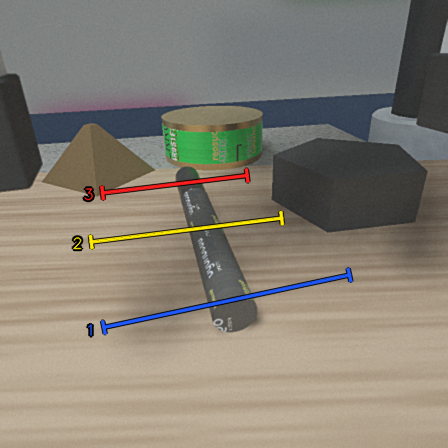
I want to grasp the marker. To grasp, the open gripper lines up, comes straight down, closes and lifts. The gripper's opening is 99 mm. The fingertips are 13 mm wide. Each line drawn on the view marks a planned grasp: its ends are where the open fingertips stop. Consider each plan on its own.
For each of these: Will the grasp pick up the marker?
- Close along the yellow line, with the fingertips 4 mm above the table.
Yes.
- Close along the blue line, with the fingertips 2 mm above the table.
Yes.
